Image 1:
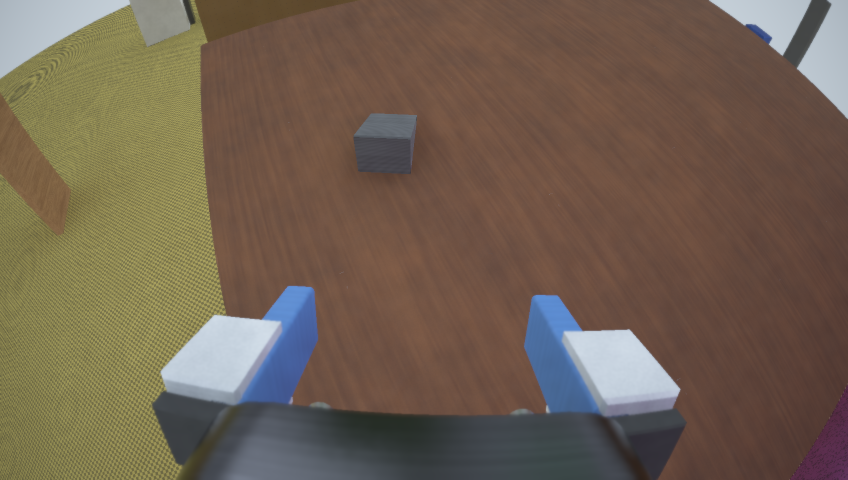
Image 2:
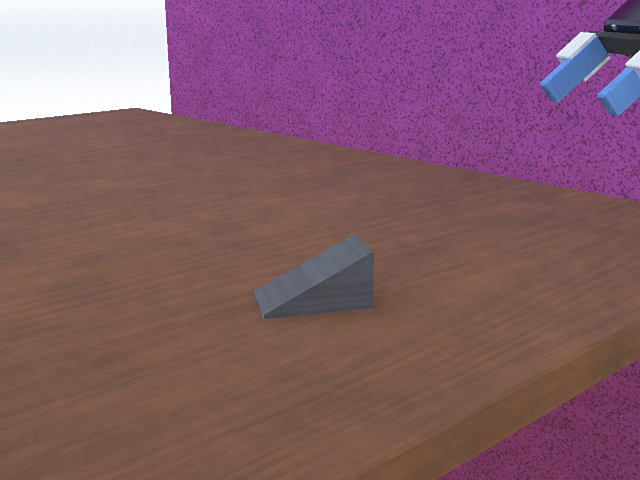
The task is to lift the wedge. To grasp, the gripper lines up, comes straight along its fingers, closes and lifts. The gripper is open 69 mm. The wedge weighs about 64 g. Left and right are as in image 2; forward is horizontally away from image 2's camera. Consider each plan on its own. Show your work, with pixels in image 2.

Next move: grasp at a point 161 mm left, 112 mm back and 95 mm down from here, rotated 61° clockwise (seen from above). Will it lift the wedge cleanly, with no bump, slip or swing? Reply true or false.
Open fingertips: [330, 282] and [402, 258]
Their height above the table: 30 mm
Way in: clear.
The fingers overlap it by 3 mm from their tips.
They meet a corner or a slope.
That's too steep for friction to hold.
Answer: false

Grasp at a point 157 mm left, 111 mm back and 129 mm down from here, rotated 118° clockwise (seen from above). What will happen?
Open fingertips: [322, 312] and [425, 321]
Their height above the table: -3 mm
Way in: a finger hits the wedge at [306, 290].
Answer: A finger hits the wedge on the way in.

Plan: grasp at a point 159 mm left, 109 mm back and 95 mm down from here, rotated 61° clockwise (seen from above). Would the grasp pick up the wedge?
Open fingertips: [333, 281] and [404, 256]
Their height above the table: 31 mm
Way in: clear.
The fingers overlap it by 4 mm from their tips.
They meet a corner or a slope.
That's too steep for friction to hold.
Answer: No

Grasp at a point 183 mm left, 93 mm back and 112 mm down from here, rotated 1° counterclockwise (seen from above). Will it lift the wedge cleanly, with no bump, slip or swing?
Open fingertips: [319, 268] and [350, 302]
Their height above the table: 13 mm
Way in: clear.
The fingers overlap it by 35 mm from their tips.
Width at the pads: 45 mm
Once gripped, the pads press on it head-on.
Weight: about 64 g
Center of mass: [326, 282]
The pads can hold that.
Answer: Yes

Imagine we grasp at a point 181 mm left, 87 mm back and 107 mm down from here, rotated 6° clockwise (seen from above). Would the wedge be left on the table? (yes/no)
Open fingertips: [326, 259] and [345, 292]
Their height above the table: 18 mm
Way in: clear.
The fingers overlap it by 30 mm from their tips.
Width at the pads: 45 mm
Once gripped, the pads press on it head-on.
Weight: about 64 g
Center of mass: [326, 282]
The pads can hold that.
Answer: no
